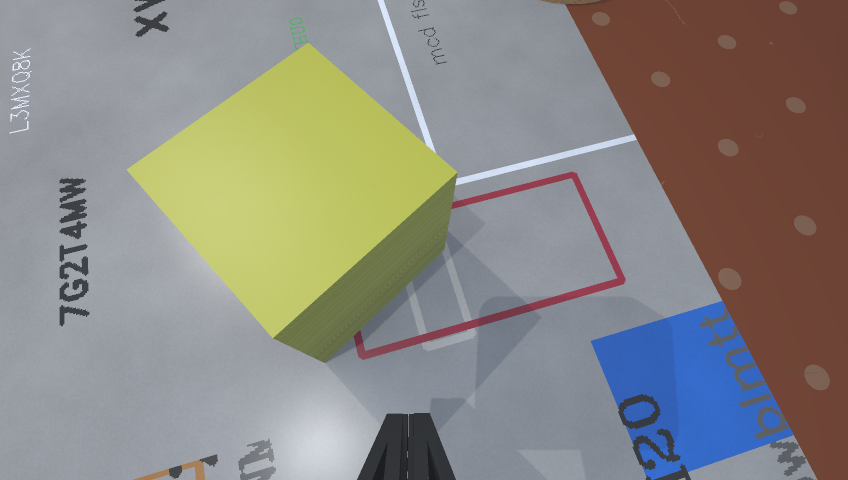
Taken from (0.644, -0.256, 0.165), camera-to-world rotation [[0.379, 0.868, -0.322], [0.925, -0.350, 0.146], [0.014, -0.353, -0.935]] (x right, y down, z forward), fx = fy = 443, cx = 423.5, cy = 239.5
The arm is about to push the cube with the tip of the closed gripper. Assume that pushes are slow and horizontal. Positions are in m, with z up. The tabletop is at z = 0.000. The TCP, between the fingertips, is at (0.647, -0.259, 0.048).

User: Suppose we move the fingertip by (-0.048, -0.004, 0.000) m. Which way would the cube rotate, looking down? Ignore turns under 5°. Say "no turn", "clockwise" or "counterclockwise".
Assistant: no turn
